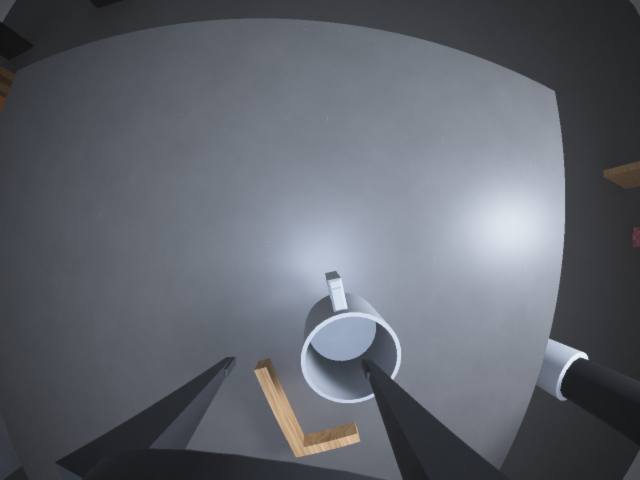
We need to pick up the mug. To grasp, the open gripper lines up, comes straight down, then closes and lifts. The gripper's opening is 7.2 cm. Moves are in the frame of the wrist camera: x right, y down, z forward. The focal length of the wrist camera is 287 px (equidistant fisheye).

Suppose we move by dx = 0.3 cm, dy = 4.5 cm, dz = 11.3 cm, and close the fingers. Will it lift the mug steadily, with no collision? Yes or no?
Yes

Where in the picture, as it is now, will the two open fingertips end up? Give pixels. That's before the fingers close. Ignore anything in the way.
(273, 356) and (347, 357)
